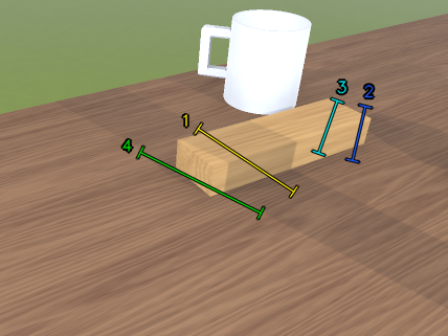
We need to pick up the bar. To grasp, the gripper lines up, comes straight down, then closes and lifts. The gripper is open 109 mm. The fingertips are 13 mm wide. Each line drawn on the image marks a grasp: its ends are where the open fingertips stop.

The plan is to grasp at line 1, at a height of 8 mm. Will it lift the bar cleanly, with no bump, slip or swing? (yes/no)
yes
